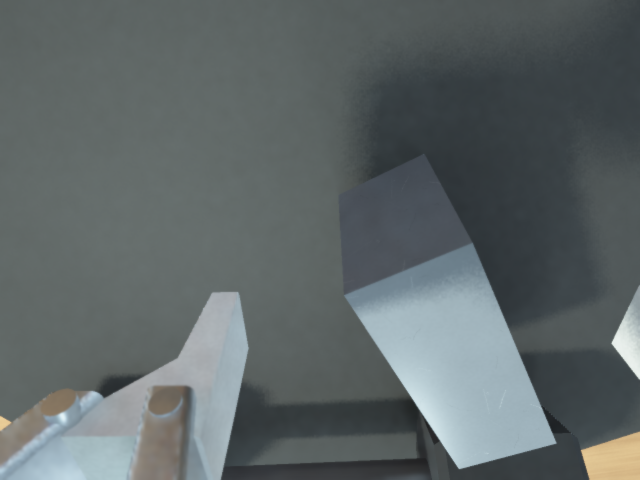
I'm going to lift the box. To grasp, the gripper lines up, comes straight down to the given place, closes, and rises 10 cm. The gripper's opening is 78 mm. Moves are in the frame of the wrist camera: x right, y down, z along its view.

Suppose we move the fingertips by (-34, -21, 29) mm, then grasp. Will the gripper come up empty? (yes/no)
yes
